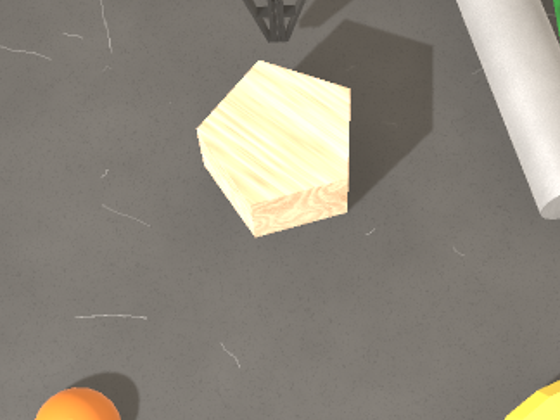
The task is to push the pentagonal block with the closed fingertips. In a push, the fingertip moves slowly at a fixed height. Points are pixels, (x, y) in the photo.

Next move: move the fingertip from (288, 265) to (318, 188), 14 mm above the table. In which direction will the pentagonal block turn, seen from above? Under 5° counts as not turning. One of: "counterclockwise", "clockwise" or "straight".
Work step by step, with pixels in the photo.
In the photo, it goes mostly up.
The center of mass is at (282, 149). Projected to the push's height, it's at (282, 155).
The push's line passes right of the center of mass.
Pushing up, right of the center of mass, turns it counterclockwise.
Answer: counterclockwise
